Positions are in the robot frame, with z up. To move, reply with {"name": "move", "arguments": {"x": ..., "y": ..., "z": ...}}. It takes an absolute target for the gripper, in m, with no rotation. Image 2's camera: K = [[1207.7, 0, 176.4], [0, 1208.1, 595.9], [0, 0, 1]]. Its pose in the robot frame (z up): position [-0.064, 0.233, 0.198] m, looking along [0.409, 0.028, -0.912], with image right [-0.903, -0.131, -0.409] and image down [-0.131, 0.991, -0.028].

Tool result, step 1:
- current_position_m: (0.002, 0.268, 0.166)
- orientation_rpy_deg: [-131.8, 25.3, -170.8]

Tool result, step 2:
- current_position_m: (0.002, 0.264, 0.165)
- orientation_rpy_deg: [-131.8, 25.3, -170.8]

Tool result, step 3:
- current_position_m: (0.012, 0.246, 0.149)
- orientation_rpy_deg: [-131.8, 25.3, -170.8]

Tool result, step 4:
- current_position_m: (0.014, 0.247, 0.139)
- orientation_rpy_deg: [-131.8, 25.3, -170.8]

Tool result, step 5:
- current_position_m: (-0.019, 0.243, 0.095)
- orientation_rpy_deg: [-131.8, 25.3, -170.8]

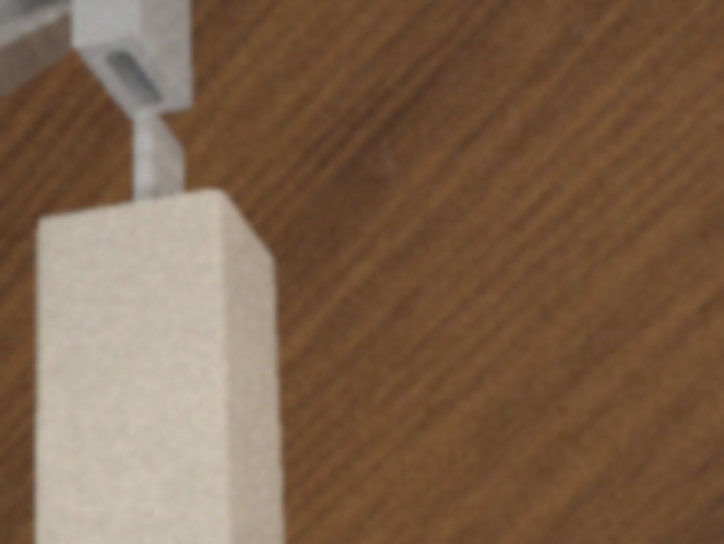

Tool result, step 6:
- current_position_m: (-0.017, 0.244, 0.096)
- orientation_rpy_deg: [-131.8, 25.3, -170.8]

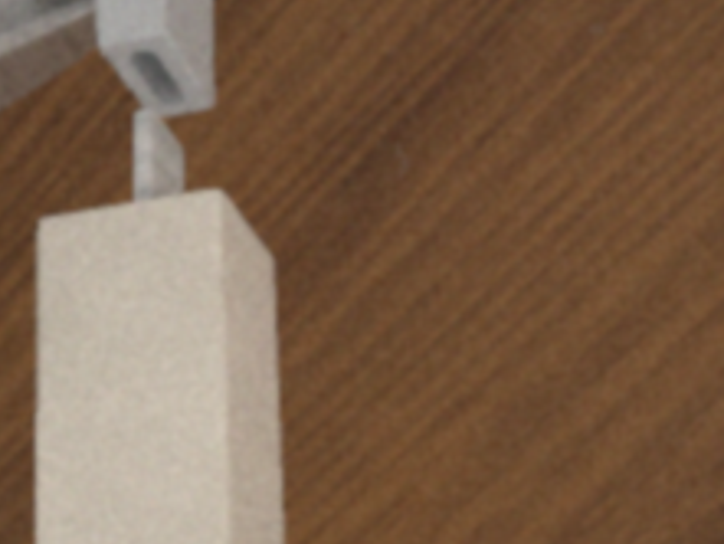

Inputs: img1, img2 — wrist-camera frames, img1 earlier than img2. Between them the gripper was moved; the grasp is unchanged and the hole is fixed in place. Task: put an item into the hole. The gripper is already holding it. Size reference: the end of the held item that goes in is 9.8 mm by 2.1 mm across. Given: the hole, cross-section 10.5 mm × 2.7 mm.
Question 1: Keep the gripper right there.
{"name": "move", "arguments": {"x": -0.017, "y": 0.244, "z": 0.096}}
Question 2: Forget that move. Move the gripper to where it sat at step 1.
{"name": "move", "arguments": {"x": 0.002, "y": 0.268, "z": 0.166}}
